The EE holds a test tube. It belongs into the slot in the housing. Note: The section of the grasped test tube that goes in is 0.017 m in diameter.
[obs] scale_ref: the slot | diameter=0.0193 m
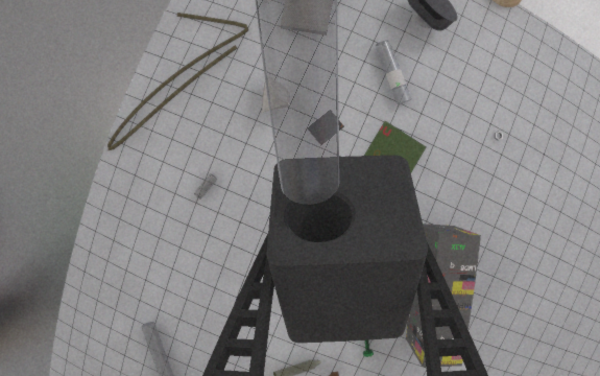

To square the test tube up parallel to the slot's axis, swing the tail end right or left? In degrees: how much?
0°
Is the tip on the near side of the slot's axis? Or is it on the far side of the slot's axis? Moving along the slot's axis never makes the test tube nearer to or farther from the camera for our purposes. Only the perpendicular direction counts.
far side
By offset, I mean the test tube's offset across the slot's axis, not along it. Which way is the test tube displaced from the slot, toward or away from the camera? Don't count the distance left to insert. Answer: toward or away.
away
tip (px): [310, 184]
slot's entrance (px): [319, 214]
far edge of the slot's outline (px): [317, 190]
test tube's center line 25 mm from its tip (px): [304, 114]
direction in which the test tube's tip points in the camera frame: [0.00, 0.65, 0.76]
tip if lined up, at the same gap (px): [318, 196]
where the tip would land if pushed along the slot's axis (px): [311, 203]
